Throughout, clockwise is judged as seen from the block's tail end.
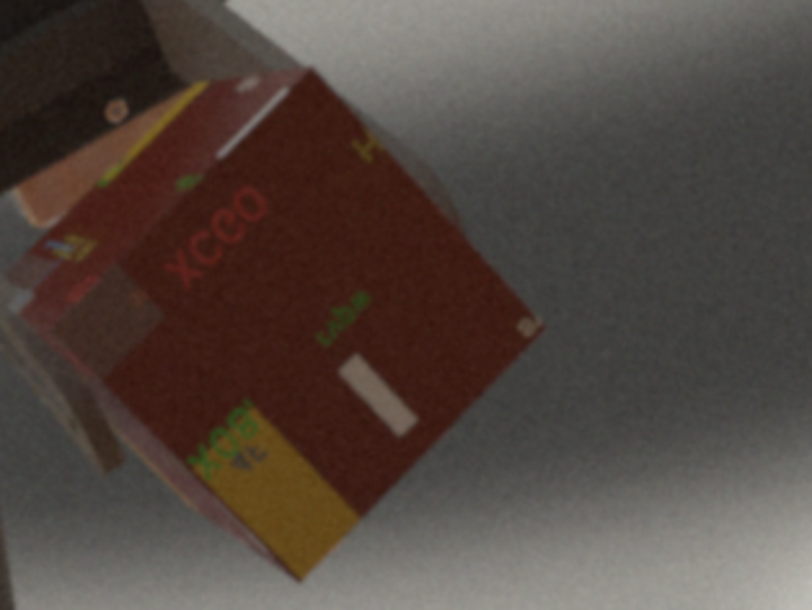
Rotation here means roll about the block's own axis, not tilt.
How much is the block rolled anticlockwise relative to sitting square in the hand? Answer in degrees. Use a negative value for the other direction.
-15
